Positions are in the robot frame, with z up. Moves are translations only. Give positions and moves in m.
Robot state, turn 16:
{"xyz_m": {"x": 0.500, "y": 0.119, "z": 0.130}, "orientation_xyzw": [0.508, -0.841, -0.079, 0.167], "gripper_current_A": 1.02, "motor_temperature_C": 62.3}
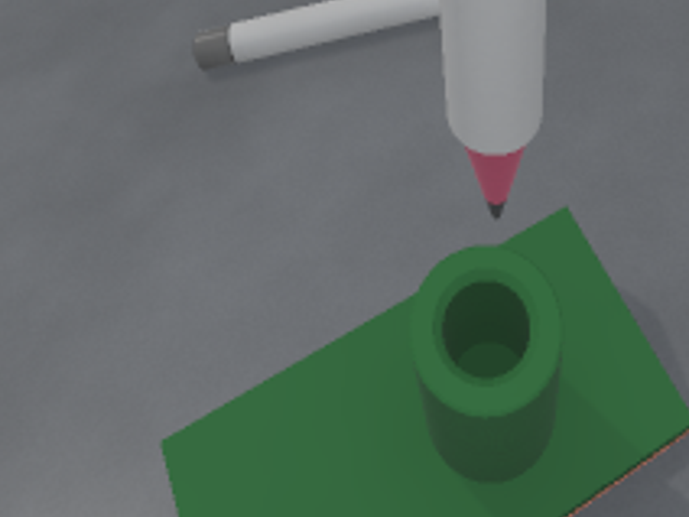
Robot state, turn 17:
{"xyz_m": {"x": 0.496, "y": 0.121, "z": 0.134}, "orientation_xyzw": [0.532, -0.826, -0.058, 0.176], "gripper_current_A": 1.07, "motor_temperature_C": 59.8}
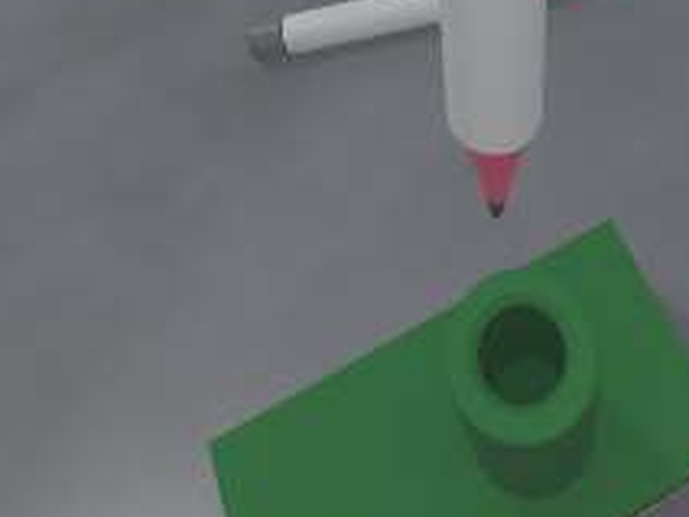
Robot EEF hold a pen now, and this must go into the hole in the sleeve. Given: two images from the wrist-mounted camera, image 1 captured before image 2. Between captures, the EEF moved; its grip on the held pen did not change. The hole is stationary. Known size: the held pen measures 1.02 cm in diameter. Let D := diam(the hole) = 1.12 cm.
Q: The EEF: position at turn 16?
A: {"x": 0.500, "y": 0.119, "z": 0.130}
